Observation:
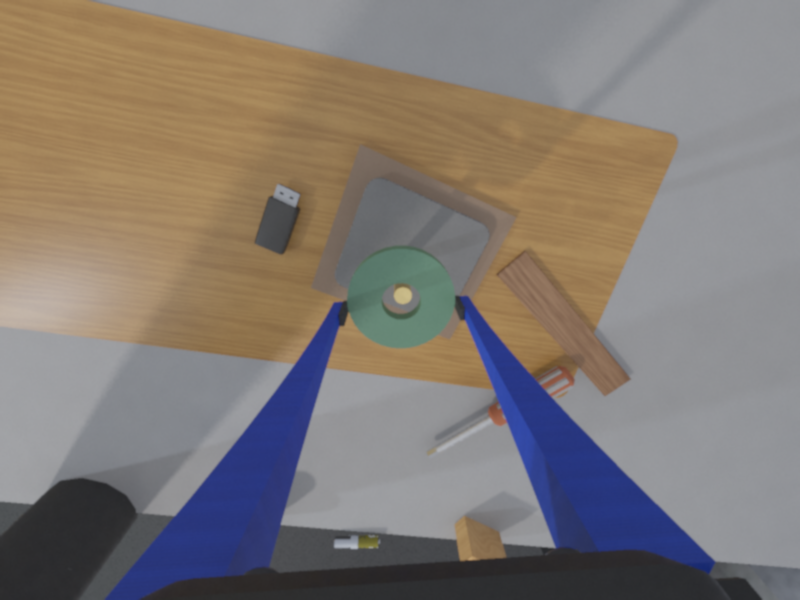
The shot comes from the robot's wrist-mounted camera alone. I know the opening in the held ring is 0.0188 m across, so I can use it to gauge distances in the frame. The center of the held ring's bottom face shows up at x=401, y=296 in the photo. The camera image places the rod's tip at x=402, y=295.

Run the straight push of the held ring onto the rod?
Yes. It's lined up and straight, so guide it straight on.
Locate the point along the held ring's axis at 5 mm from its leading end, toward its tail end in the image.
x=401, y=300
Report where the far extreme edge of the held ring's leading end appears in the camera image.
x=403, y=341
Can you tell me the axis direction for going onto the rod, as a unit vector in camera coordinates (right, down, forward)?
[-0.04, -0.39, 0.92]
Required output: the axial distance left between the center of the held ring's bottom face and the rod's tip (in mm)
0.2 mm
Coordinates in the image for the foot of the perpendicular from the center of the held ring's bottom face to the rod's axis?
x=402, y=295
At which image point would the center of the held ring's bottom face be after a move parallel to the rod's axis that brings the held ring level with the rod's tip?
x=401, y=296
